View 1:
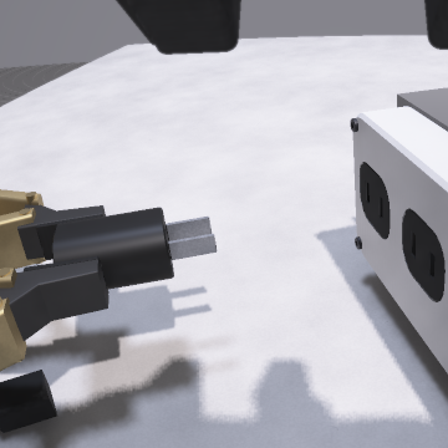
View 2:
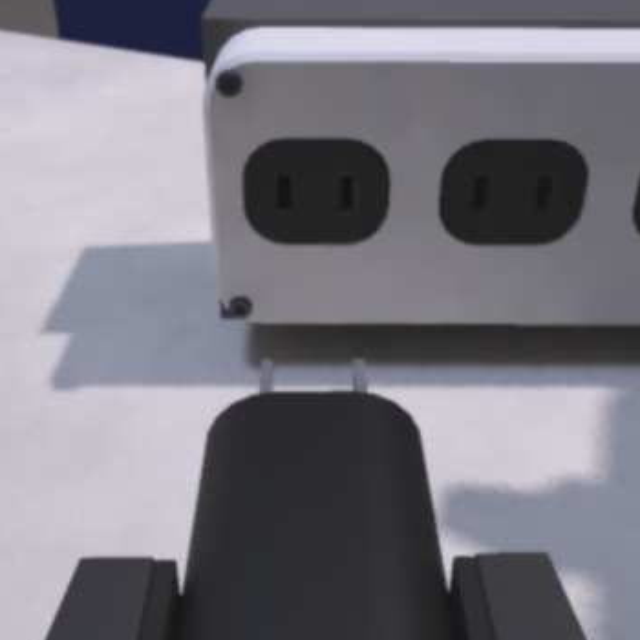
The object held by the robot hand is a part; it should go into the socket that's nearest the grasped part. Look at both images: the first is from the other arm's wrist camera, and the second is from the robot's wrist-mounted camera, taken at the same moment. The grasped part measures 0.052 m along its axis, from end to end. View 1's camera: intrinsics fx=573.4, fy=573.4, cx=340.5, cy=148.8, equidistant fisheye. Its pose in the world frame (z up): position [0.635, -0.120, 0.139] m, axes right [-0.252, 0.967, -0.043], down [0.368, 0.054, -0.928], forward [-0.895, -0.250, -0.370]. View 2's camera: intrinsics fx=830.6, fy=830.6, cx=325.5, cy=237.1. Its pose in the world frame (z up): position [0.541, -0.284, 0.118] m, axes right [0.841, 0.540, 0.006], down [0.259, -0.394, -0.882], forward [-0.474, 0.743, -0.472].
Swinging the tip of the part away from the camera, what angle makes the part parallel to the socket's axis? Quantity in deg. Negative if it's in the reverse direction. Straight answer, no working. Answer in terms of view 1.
-1
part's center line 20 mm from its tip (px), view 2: (314, 479)
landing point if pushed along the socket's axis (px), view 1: (373, 203)
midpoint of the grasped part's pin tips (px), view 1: (213, 233)
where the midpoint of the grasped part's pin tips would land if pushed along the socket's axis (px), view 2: (315, 200)
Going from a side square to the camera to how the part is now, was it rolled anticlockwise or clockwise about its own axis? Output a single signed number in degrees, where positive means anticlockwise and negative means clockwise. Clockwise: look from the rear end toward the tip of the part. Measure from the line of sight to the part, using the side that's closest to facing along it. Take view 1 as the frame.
-29
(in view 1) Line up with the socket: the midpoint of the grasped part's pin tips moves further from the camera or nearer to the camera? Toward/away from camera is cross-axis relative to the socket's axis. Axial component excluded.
nearer
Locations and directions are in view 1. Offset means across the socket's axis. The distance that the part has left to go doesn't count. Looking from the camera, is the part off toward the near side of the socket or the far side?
Far side
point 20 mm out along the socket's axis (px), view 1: (319, 210)
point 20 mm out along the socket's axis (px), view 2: (315, 241)
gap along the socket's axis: 57.0 mm
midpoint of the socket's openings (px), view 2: (316, 193)
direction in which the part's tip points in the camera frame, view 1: [0.94, -0.16, 0.29]
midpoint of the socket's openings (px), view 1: (373, 199)
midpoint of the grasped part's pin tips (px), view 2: (313, 375)
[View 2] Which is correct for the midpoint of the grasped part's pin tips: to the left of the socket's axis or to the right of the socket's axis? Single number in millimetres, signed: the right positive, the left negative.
0.0
